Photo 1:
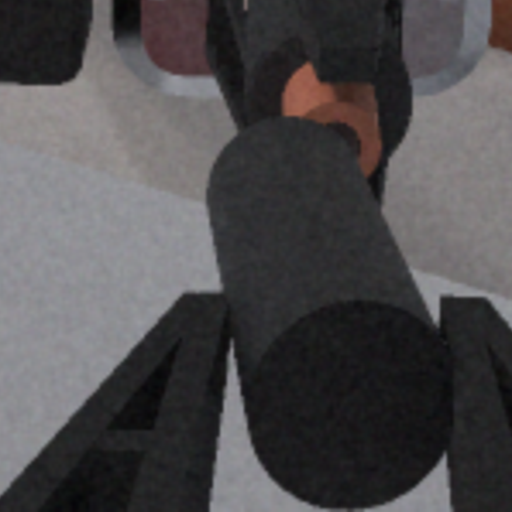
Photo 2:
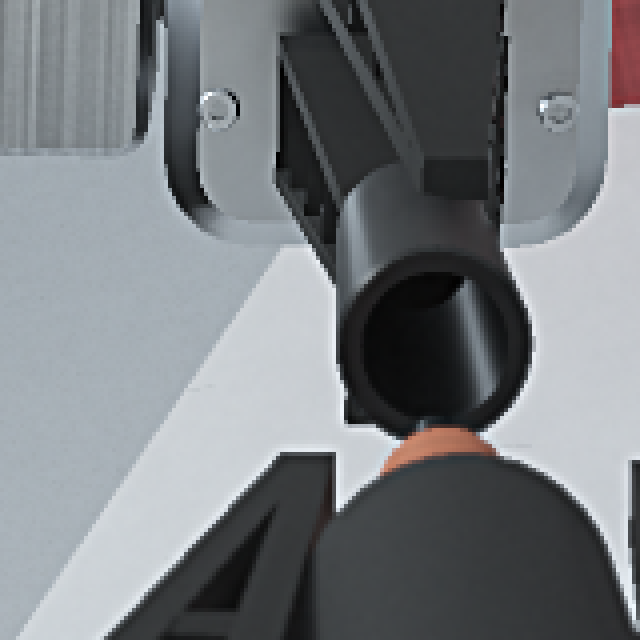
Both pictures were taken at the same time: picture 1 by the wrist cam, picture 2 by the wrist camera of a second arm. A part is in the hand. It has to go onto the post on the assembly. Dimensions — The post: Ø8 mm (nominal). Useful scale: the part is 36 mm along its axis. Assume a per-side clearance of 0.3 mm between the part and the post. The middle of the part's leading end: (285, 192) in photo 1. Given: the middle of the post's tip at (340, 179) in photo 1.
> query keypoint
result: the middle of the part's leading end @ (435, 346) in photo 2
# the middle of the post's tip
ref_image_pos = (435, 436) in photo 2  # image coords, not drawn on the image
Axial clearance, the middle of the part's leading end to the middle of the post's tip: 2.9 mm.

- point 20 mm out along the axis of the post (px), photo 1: (355, 274)
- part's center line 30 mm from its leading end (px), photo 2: (415, 252)
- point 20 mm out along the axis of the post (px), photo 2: (419, 328)
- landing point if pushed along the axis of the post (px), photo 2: (437, 362)
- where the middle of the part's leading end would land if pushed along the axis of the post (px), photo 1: (284, 179)

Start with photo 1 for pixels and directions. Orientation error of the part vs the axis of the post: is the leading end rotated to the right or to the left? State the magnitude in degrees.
left, 5°

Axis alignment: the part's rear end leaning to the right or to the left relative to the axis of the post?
right

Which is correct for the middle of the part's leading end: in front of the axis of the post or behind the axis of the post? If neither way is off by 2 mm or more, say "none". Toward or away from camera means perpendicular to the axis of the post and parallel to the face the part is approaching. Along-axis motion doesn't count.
none

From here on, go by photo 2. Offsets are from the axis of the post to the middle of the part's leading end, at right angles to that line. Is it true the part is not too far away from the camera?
Yes
